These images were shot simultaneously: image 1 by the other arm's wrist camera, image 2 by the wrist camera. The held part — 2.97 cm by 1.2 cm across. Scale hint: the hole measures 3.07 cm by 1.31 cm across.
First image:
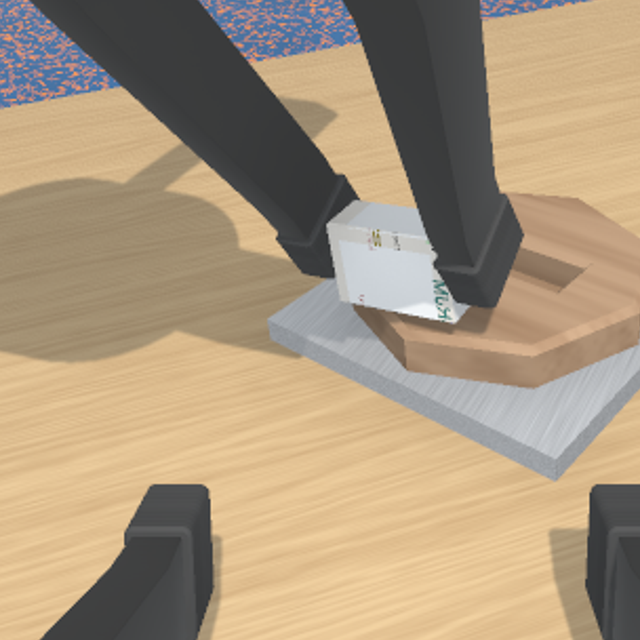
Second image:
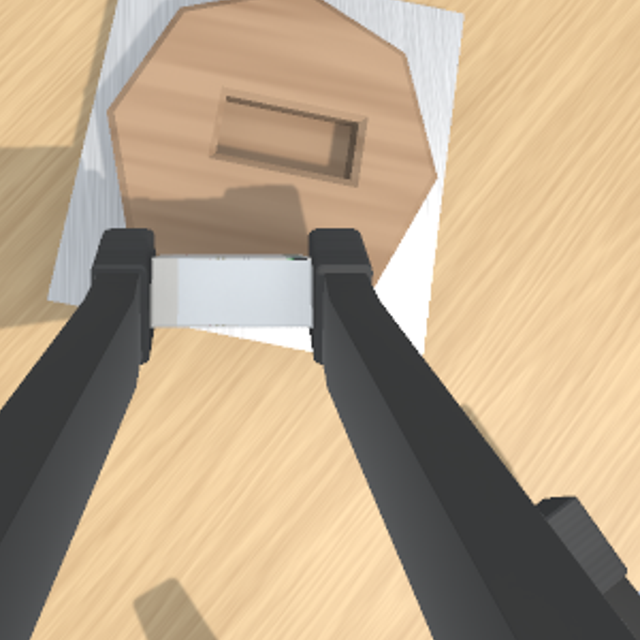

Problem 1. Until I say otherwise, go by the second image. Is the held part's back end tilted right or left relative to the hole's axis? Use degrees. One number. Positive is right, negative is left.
-4

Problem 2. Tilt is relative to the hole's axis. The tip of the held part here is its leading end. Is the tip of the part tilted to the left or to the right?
The tip is tilted to the right.
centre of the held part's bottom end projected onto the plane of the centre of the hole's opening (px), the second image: [230, 284]
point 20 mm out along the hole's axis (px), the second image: [303, 126]
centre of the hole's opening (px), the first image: [516, 256]
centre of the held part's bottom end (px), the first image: [409, 299]
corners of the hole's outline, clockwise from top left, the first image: [451, 250], [481, 228], [584, 263], [555, 288]
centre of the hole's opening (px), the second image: [289, 136]
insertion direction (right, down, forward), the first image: [0.08, 0.85, 0.52]

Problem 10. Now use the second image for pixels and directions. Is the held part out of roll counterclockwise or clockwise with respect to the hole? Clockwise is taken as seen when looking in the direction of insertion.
counterclockwise

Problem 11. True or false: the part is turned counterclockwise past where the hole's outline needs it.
True
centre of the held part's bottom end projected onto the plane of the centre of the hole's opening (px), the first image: [410, 312]
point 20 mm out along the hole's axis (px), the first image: [515, 185]
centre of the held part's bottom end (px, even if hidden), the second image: [231, 285]

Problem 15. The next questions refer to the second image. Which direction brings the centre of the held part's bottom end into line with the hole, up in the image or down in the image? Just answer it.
up
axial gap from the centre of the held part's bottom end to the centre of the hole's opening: 3.7 mm
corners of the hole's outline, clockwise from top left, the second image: [227, 94], [360, 121], [351, 179], [215, 152]

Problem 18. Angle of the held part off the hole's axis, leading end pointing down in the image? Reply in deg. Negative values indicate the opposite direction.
1
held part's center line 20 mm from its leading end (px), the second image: [231, 292]
